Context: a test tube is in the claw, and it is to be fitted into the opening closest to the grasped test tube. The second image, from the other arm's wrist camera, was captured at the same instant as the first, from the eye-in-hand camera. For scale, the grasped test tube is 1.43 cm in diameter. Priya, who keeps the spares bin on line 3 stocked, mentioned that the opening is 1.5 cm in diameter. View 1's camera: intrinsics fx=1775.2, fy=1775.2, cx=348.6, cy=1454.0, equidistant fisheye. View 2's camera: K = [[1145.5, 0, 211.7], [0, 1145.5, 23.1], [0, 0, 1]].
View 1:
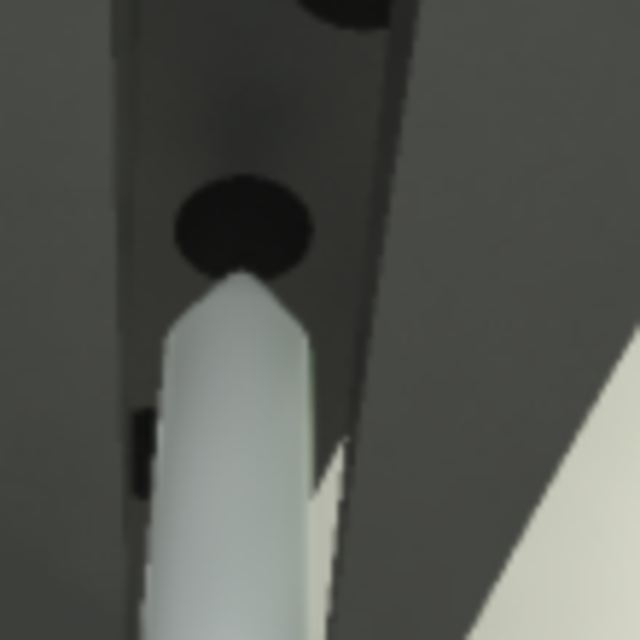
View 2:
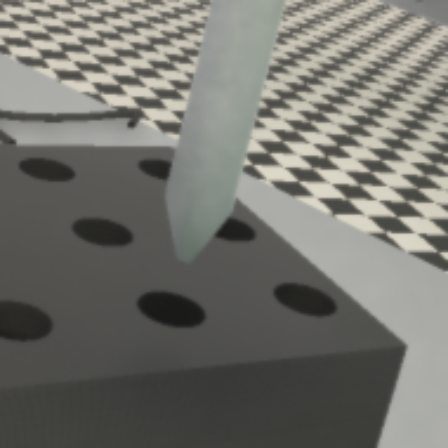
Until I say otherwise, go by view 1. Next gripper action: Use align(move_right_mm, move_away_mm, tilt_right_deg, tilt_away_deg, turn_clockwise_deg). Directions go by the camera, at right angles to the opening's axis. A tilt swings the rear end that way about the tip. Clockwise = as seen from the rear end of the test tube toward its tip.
align(0.0, 0.3, 0, 0, 0)
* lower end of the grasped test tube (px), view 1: (240, 285)
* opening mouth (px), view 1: (243, 230)
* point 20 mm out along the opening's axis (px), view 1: (238, 330)
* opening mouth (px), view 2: (171, 309)
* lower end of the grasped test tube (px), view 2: (184, 258)
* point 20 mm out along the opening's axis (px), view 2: (192, 223)
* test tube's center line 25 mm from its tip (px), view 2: (212, 148)
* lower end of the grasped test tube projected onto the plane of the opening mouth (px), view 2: (172, 308)
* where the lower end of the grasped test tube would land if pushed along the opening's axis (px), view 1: (243, 228)

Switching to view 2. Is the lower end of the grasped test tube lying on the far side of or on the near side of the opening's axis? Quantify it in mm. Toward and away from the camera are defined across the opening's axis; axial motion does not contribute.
0 mm
